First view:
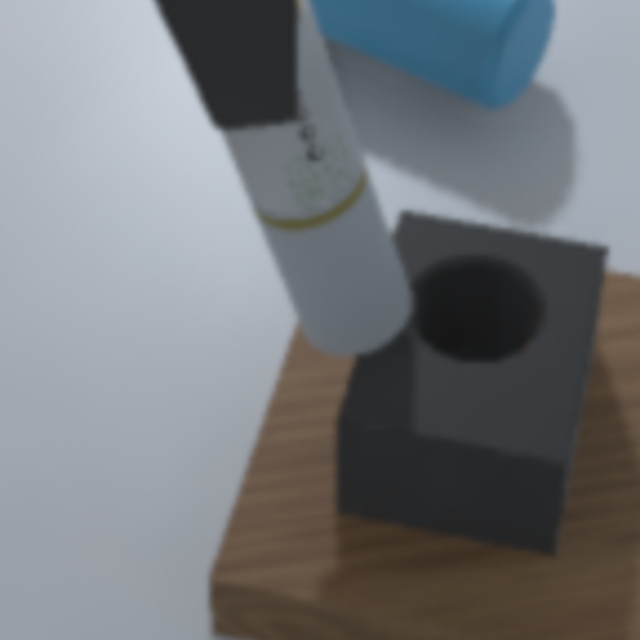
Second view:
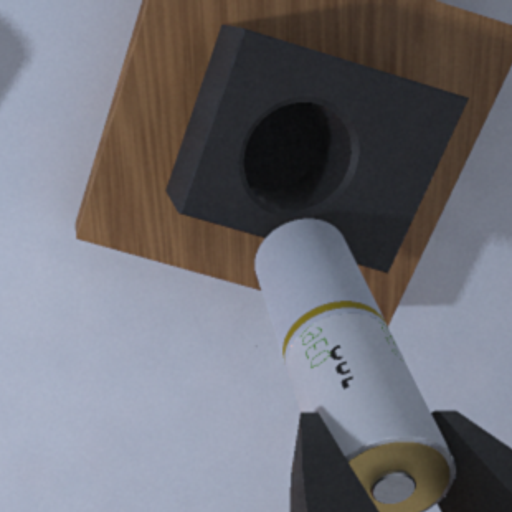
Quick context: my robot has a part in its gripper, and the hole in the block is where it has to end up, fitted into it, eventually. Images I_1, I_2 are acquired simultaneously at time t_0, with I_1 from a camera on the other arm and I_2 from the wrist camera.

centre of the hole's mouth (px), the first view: [475, 307]
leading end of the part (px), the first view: [357, 311]
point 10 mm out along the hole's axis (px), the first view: [479, 266]
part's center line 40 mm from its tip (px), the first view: [290, 137]
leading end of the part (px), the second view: [300, 258]
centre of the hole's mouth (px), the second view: [298, 158]
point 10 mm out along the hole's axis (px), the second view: [312, 167]
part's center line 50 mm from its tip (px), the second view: [364, 417]
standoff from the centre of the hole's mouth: 2 mm
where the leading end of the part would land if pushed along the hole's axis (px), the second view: [297, 255]
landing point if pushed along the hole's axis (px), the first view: [356, 320]
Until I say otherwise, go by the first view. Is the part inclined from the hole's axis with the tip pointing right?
yes
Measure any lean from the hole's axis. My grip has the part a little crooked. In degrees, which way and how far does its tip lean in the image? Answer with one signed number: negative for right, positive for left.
-15°
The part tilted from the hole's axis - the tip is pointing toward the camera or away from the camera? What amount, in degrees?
away, 1 degree
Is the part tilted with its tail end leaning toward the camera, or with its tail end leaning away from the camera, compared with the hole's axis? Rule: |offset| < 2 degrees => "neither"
neither
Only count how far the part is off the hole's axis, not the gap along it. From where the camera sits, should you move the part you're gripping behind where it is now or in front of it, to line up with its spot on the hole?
Behind
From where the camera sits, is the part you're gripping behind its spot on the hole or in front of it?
In front
